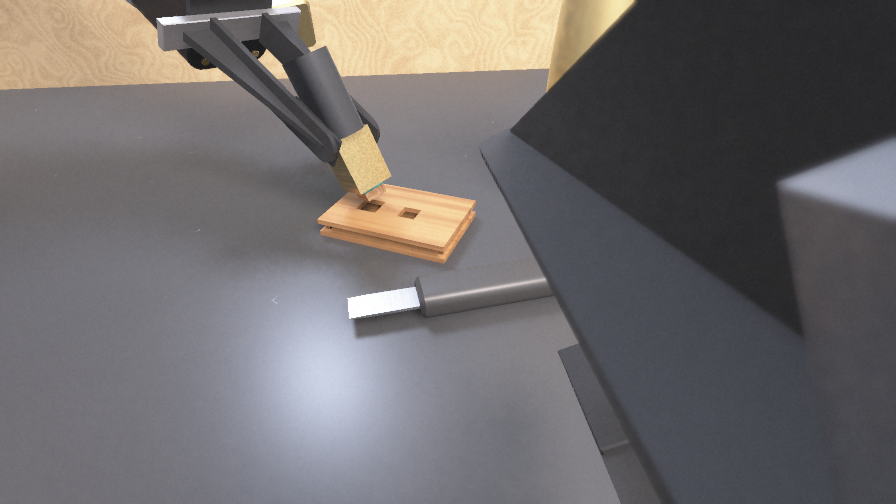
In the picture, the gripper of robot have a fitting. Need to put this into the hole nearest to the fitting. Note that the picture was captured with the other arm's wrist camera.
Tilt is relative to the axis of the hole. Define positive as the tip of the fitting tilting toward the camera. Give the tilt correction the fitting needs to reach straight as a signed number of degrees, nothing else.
-11.4
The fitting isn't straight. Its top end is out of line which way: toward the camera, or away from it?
away
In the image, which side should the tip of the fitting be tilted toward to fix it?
Left
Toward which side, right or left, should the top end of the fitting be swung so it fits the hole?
right
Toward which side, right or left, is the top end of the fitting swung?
left
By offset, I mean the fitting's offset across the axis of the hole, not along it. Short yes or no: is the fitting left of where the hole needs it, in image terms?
No
